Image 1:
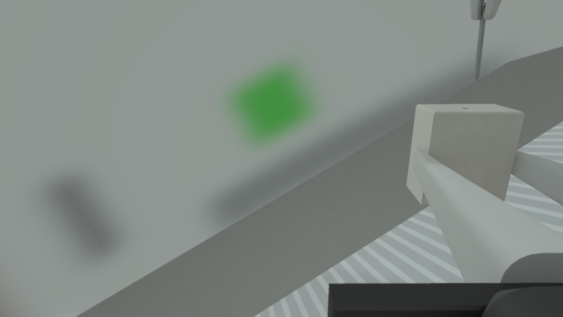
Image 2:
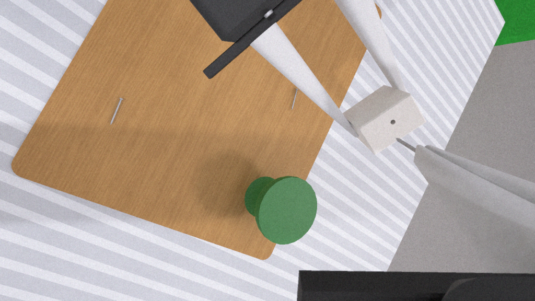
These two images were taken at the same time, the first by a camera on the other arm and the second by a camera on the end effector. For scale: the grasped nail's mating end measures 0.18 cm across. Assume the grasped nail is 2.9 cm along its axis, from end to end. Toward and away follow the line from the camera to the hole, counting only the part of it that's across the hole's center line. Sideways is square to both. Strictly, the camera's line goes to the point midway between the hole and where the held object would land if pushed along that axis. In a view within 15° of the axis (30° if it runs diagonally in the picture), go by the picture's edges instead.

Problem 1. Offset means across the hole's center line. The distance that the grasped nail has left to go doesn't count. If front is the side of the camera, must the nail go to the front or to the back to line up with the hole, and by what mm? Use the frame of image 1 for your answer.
To the front, 6.1 mm.
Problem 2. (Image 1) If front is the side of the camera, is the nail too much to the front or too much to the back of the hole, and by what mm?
Too much to the back, 6.1 mm.
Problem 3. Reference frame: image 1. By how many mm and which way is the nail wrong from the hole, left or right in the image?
2.0 mm right
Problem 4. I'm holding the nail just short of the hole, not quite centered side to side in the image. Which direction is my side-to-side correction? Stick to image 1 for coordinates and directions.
Leftward.
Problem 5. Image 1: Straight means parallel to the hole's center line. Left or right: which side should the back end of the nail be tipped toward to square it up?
Right
